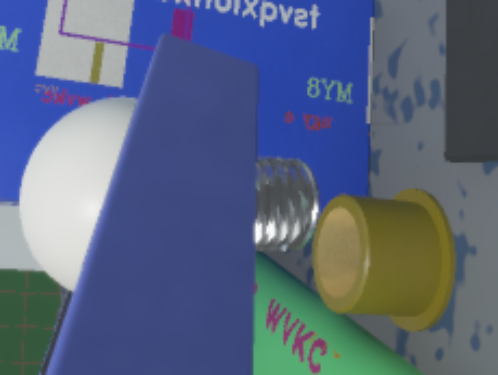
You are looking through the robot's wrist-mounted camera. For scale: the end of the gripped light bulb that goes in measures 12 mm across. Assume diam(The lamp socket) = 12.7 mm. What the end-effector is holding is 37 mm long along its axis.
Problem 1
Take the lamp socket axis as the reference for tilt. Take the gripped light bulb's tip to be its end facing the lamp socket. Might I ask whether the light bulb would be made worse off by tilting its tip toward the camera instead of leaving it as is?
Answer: No

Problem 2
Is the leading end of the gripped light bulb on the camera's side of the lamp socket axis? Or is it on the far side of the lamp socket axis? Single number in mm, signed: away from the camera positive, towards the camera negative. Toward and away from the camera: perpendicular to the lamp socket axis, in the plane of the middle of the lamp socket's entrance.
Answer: -12.1

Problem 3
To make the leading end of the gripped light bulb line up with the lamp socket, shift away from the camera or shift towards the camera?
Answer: Away

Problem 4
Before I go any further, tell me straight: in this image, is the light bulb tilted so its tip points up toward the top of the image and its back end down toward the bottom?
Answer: Yes

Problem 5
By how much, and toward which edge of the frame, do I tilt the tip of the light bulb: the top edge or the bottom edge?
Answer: 2° toward the bottom edge

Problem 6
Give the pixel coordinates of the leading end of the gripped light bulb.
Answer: (296, 204)

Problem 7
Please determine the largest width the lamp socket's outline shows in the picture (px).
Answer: 91

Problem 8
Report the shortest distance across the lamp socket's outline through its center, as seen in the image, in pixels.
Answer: 42

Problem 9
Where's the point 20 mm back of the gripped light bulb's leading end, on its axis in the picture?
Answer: (163, 197)

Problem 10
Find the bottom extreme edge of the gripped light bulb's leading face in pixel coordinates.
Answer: (294, 249)

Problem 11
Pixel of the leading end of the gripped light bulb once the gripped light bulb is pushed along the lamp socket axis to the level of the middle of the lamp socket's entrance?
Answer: (383, 212)
